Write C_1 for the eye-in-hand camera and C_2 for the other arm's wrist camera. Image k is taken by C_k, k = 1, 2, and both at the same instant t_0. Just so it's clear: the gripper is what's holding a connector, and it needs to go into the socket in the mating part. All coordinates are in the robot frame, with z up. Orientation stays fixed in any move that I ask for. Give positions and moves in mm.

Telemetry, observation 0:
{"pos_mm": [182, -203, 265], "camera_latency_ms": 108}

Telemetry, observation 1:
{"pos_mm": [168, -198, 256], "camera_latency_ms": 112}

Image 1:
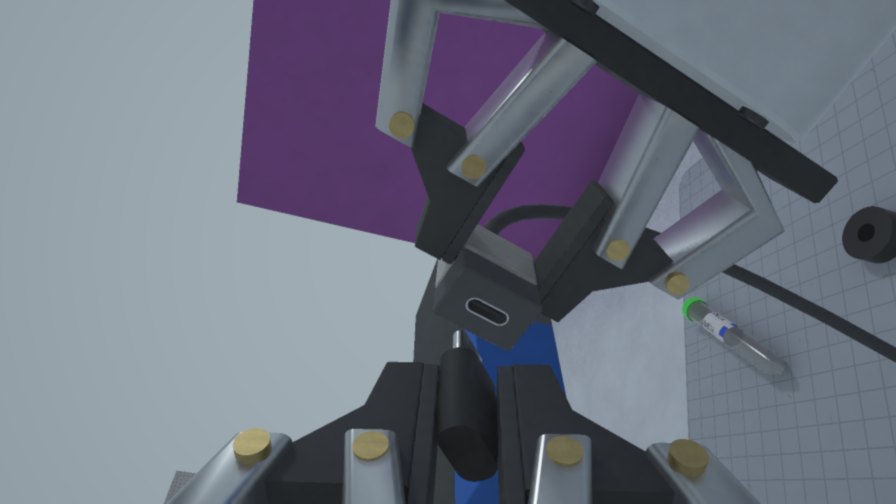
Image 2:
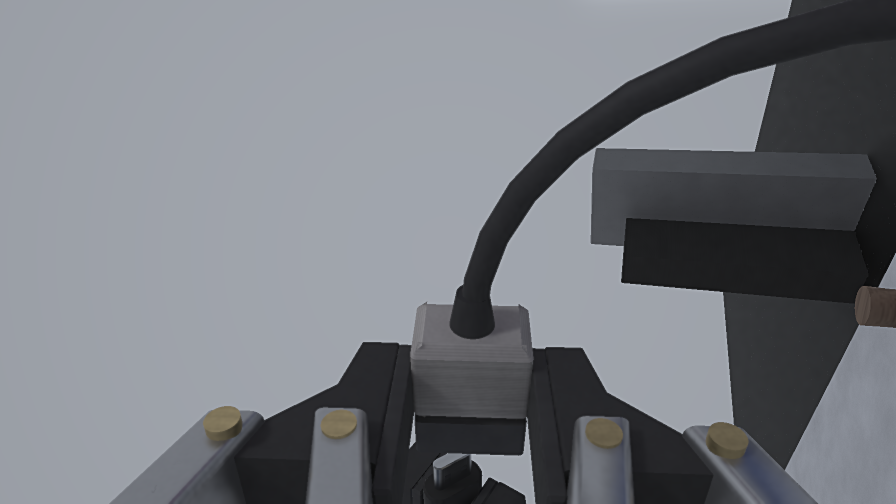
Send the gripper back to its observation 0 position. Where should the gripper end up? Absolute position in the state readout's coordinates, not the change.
[182, -203, 265]
